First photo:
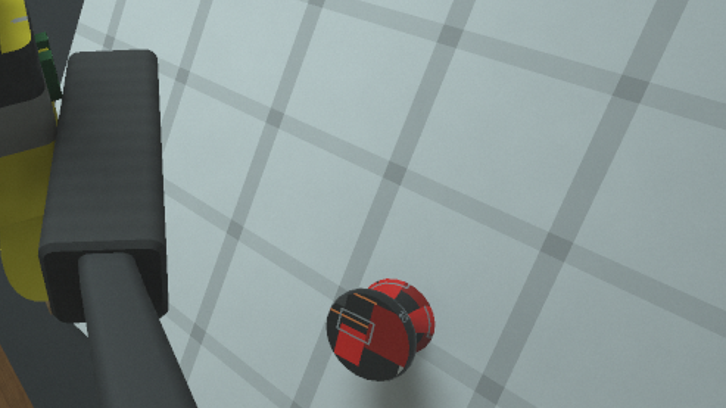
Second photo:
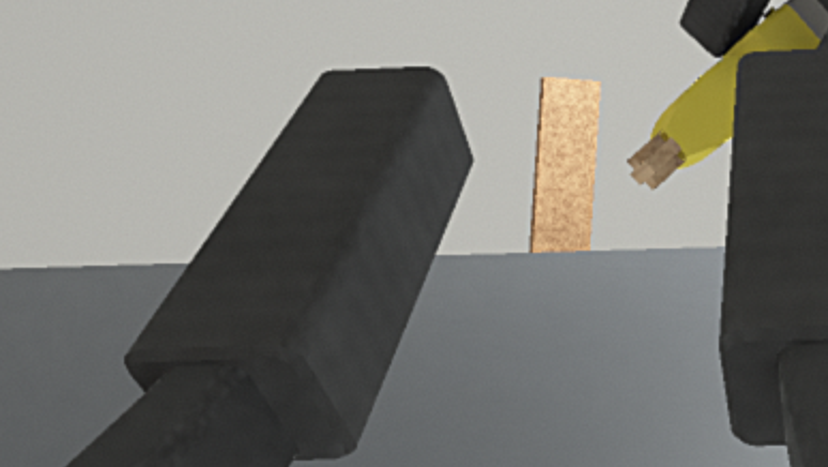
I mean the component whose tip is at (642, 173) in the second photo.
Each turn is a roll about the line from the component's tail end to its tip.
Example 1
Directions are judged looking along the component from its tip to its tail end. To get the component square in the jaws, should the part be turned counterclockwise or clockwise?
Counterclockwise
